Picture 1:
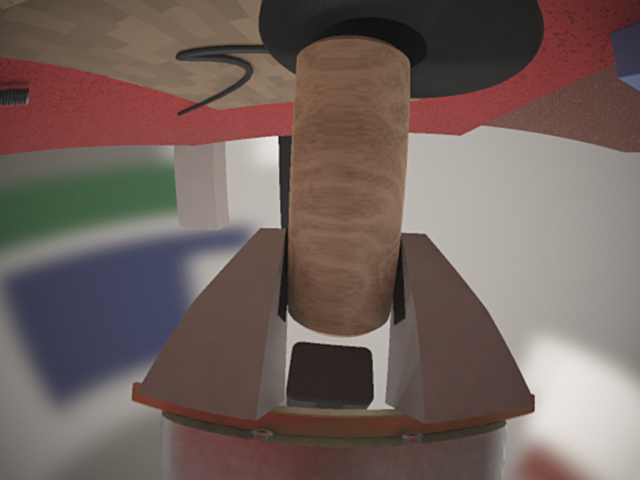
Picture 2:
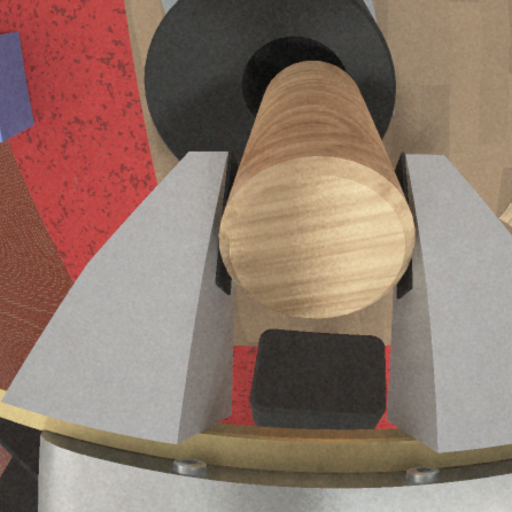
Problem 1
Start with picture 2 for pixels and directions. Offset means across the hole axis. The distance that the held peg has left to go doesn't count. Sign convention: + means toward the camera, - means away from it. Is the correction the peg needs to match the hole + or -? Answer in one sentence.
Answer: The correction is +.
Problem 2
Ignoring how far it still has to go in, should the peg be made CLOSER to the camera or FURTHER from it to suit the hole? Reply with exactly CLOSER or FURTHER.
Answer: CLOSER
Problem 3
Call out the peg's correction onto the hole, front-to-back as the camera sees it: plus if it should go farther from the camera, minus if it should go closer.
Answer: -4 mm
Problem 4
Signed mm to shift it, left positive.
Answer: 6 mm
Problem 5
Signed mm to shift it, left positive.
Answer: 6 mm
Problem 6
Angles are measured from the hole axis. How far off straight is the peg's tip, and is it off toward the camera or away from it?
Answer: 8°, away from the camera
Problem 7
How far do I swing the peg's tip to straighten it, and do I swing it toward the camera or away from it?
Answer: 8°, toward the camera
